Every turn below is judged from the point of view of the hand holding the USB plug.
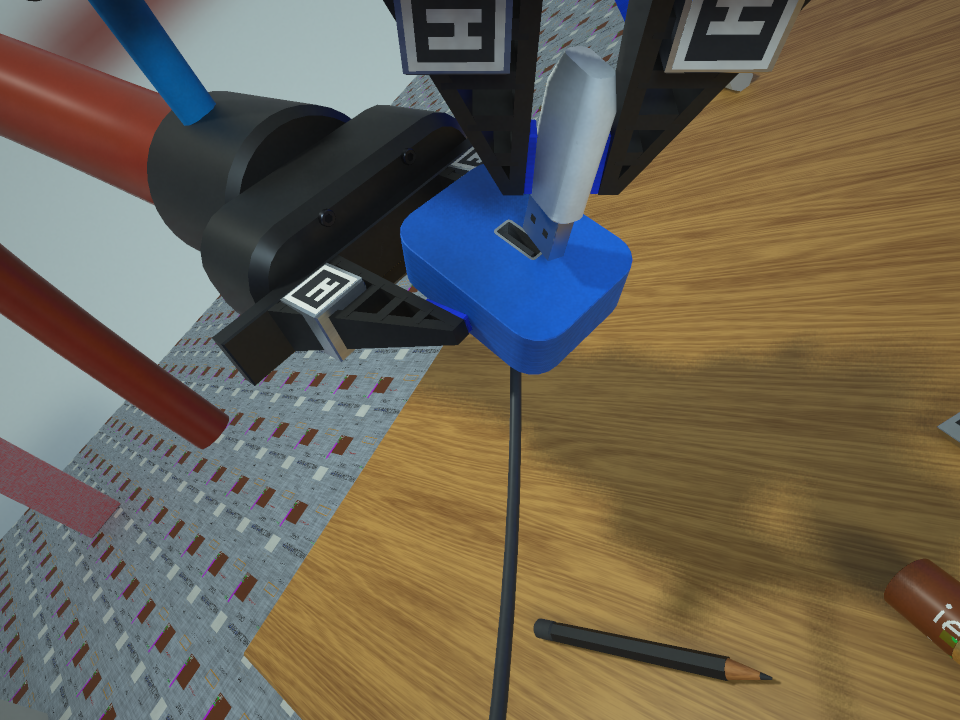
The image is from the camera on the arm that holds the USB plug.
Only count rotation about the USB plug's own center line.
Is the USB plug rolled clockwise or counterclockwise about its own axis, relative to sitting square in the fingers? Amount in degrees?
28 deg counterclockwise
